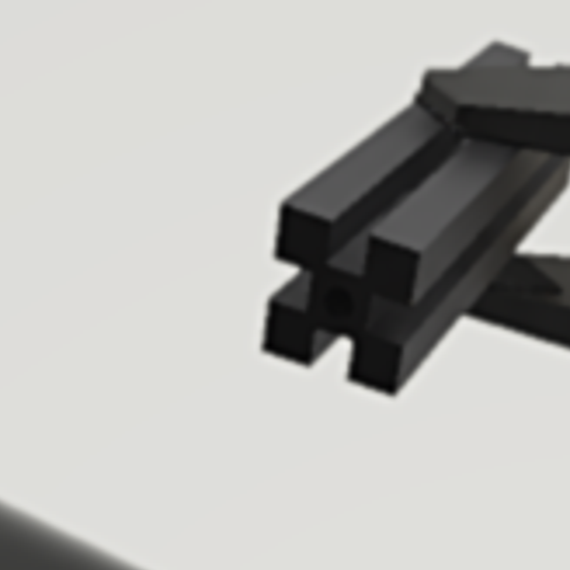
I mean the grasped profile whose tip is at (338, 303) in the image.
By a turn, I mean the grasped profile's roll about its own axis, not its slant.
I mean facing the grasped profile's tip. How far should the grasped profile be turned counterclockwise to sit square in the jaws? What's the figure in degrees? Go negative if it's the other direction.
-4
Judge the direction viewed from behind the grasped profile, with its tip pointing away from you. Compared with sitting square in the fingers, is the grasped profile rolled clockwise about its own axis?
Yes
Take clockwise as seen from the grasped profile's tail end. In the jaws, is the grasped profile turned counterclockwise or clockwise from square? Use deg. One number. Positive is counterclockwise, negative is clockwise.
-4
